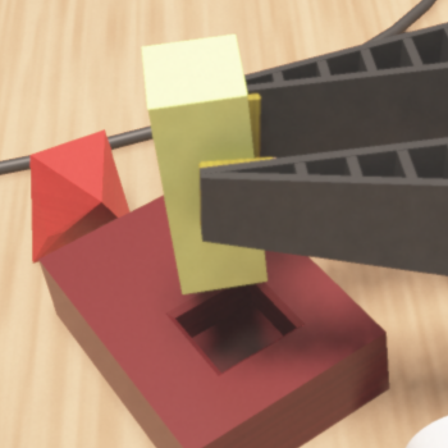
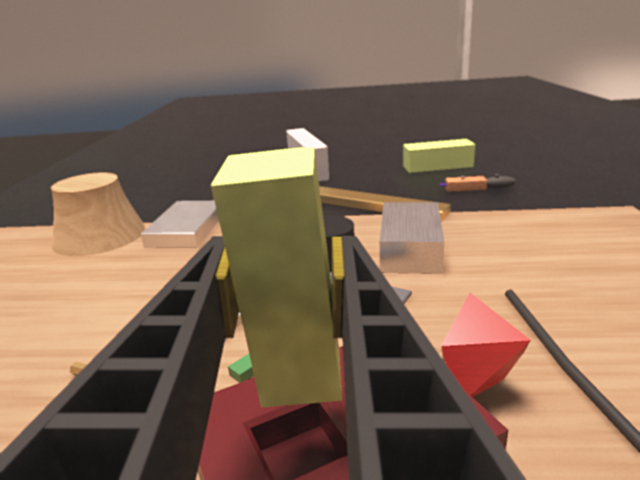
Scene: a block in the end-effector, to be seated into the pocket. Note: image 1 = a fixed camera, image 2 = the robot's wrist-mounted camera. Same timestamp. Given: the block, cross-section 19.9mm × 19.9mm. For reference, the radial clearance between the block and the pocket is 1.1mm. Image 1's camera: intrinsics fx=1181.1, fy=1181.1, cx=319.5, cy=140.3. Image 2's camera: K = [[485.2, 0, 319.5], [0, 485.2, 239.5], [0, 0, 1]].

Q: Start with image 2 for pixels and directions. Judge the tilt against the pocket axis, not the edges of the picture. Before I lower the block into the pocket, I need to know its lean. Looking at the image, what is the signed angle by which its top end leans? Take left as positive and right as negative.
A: 3°
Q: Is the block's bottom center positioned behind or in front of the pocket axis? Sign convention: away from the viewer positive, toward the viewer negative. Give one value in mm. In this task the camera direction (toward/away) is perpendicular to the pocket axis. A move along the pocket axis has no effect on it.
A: 0
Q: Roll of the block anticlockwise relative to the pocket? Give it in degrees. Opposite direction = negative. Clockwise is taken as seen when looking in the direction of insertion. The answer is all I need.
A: -26
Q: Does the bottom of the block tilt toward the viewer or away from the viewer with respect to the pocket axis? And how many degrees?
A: 1° away
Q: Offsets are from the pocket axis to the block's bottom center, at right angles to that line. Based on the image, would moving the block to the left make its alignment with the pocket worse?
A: No
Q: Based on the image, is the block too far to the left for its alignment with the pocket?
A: No
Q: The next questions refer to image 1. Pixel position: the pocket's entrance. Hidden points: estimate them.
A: (234, 318)
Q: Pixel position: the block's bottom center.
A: (220, 256)
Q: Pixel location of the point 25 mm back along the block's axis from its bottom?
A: (209, 183)
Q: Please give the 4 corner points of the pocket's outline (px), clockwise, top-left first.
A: (173, 314), (247, 272), (296, 323), (220, 369)
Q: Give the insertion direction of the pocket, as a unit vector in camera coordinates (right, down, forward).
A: [0.07, 0.75, 0.65]
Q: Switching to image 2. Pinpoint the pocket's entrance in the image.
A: (299, 435)
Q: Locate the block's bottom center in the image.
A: (302, 376)
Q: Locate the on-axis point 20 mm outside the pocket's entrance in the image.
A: (293, 378)
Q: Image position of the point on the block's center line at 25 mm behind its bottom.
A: (289, 296)
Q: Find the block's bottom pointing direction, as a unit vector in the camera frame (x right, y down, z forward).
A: [0.12, 0.89, 0.43]
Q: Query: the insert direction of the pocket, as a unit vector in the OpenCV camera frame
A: [0.06, 0.91, 0.41]
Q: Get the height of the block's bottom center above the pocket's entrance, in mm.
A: 20
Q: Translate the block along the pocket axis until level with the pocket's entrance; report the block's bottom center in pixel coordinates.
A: (308, 433)
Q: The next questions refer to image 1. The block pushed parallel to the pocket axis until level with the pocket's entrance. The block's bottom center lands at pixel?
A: (230, 311)
